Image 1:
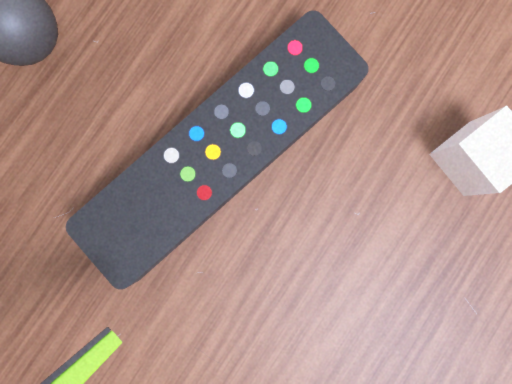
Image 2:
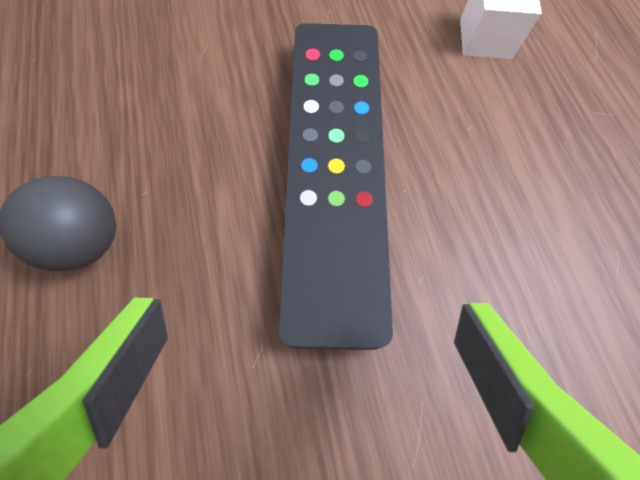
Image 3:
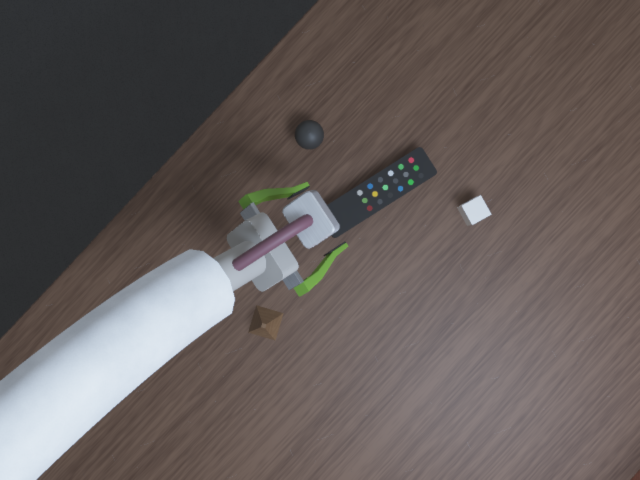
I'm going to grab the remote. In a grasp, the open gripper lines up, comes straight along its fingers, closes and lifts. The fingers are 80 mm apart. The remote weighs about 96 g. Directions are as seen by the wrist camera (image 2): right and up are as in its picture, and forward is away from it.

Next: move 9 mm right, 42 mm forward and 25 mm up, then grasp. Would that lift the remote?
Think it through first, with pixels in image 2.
Open fingertips: (234, 231) and (440, 235)
Their height above the table: 27 mm
Way in: clear.
Between the pads: nothing. They close 6 mm short of it.
Answer: No
